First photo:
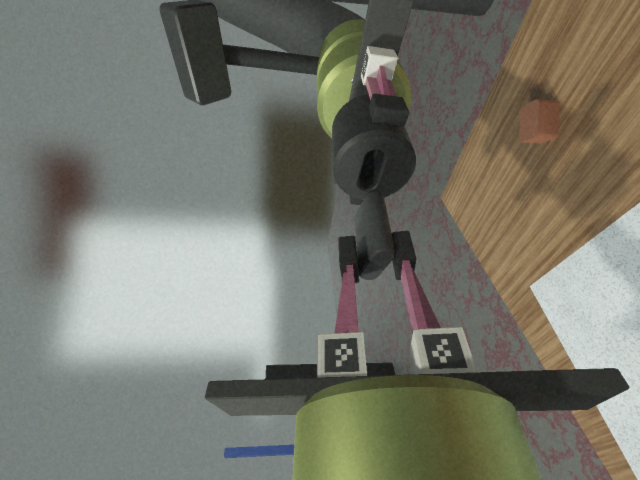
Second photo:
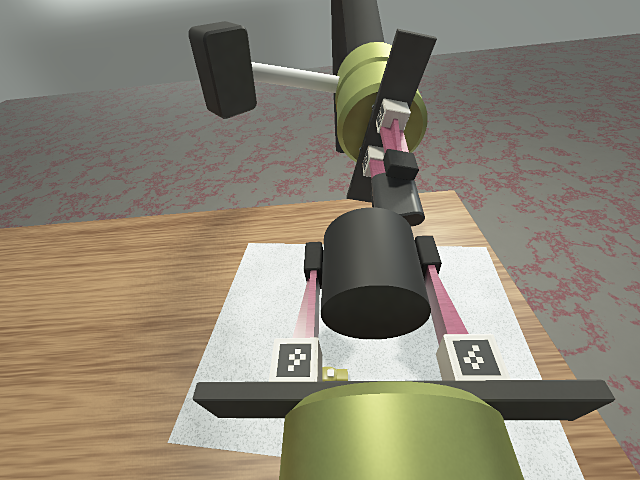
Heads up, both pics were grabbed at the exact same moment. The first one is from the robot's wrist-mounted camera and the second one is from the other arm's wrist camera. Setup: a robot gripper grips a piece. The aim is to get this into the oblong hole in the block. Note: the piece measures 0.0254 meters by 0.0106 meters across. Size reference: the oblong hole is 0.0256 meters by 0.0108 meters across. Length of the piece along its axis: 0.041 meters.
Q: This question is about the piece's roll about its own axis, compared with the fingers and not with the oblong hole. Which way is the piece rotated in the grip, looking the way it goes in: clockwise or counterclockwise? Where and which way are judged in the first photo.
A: clockwise
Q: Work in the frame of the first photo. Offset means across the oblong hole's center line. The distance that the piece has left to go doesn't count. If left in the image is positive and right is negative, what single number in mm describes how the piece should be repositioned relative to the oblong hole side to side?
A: -4.9 mm
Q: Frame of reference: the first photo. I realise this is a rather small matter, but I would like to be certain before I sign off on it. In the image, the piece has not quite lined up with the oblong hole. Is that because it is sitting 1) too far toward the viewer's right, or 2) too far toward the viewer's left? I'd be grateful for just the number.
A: 2
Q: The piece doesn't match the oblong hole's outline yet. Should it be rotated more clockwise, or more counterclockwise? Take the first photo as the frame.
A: It should be rotated more counterclockwise.
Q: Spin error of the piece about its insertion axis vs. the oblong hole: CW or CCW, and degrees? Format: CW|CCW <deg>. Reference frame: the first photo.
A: CW 11.0
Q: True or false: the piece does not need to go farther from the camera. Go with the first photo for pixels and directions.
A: True
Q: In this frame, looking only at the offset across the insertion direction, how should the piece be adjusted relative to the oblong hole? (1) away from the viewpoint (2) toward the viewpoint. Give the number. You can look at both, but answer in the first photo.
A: 2
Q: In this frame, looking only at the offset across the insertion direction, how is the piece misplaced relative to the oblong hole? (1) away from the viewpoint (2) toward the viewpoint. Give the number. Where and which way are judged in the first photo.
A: 1
